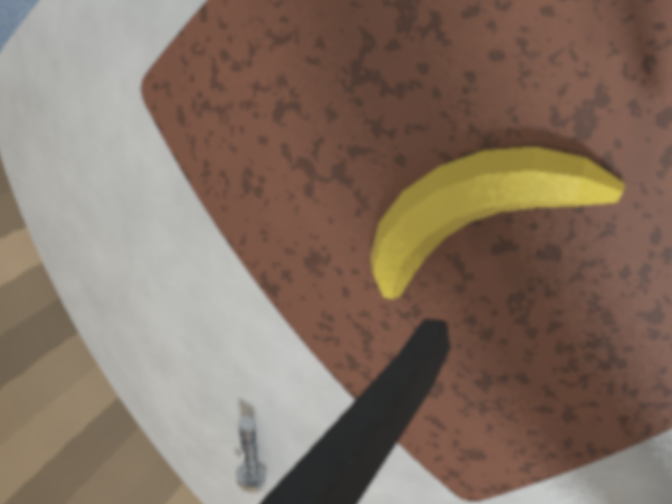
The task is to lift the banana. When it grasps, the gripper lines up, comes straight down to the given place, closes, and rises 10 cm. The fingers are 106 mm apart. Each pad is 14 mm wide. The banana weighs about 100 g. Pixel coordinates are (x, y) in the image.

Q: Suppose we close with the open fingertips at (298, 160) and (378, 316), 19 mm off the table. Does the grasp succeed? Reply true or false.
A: false
